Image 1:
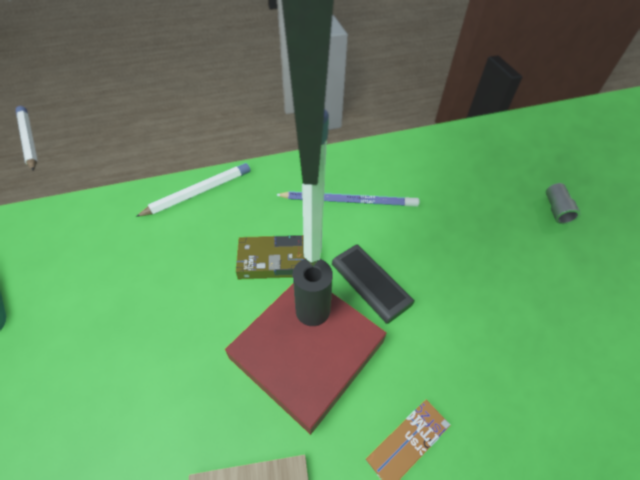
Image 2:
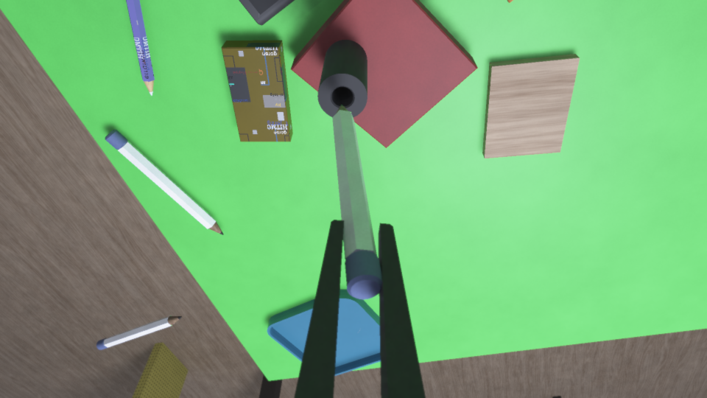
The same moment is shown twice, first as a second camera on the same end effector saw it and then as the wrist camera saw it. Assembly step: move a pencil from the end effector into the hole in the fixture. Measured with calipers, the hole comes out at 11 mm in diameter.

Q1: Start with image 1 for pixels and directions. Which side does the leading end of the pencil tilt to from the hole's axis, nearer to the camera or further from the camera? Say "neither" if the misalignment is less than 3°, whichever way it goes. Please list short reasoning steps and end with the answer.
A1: Leading end at x=312, y=265
50 mm back along its center line: x=313, y=218
If it were straight, that would be at x=312, y=210
The difference has a component of 7.9 px nearer to the camera
At about 1.51 px/mm, that's 7.9 / 1.51 = 5.2 mm
Its rear end leans asin(5.2 / 50) = 6° that way, so its leading end points further from the camera
Final answer: Further
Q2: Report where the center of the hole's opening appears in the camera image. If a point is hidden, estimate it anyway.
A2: x=312, y=273
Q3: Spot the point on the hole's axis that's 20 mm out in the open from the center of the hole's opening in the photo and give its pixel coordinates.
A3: x=312, y=255
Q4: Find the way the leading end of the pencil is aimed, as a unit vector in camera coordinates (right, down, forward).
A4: [-0.02, 0.52, 0.85]
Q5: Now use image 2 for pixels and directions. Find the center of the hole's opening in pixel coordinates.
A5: x=342, y=97
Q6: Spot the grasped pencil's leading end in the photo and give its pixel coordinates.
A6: x=341, y=105
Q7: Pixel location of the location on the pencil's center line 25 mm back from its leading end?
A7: x=344, y=131
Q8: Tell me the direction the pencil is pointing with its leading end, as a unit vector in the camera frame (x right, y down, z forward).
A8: [-0.08, -0.62, 0.78]
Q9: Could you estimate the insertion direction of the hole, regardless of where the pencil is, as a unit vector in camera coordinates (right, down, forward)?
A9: [0.02, -0.62, 0.78]
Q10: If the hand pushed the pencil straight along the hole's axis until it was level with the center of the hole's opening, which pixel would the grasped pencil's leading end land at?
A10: x=342, y=97
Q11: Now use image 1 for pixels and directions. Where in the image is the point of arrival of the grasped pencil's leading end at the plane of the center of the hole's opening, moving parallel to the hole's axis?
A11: x=312, y=273
